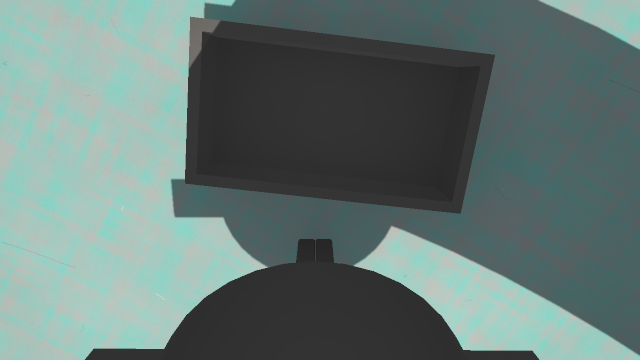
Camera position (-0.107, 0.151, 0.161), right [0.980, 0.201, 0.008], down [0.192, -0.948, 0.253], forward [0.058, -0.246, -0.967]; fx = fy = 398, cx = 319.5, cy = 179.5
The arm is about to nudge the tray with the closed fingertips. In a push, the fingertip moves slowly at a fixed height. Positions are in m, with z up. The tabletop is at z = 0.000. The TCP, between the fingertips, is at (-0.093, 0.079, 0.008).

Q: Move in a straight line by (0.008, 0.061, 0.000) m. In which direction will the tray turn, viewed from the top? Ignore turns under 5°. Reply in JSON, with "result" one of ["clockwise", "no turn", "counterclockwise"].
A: {"result": "counterclockwise"}
